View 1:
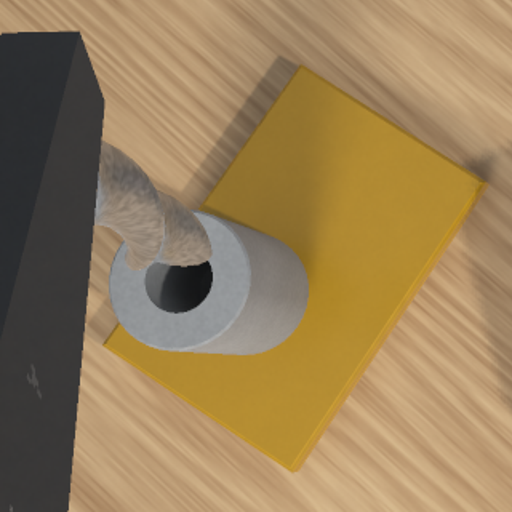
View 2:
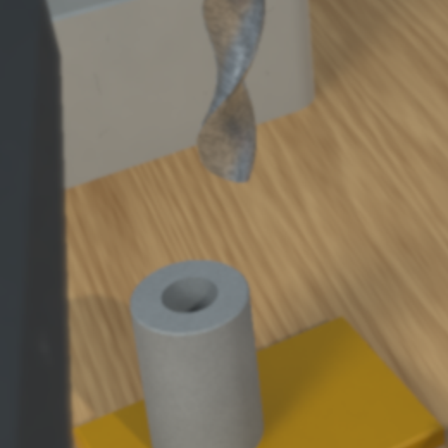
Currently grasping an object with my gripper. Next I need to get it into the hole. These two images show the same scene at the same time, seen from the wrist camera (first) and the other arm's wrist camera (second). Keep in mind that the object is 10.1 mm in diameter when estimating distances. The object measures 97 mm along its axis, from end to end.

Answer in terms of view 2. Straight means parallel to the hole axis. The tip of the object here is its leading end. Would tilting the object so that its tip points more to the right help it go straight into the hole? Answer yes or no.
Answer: yes
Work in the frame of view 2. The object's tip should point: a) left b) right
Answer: b
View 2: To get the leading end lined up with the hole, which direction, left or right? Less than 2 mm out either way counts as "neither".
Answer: Left
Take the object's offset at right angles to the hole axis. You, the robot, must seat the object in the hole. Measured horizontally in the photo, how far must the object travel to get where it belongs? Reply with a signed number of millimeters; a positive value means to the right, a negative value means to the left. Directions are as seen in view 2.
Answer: -8.7 mm
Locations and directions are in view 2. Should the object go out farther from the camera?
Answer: Yes
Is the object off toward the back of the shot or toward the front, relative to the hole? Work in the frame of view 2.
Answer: Toward the front
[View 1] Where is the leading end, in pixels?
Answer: (173, 248)
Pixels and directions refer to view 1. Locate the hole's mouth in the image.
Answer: (178, 279)
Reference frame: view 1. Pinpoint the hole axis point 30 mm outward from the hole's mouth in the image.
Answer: (96, 262)
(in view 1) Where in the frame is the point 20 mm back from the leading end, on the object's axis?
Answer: (131, 217)
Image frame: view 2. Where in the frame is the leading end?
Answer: (225, 170)
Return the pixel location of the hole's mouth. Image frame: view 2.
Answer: (189, 294)
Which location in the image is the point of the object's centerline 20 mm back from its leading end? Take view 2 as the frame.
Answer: (230, 68)
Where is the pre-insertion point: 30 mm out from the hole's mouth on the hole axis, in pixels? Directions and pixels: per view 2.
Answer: (171, 158)
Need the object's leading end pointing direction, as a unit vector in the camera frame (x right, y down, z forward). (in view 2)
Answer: [-0.14, 0.87, 0.48]
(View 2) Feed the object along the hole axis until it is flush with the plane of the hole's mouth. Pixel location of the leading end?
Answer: (239, 301)
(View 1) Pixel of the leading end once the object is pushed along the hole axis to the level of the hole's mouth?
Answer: (241, 266)
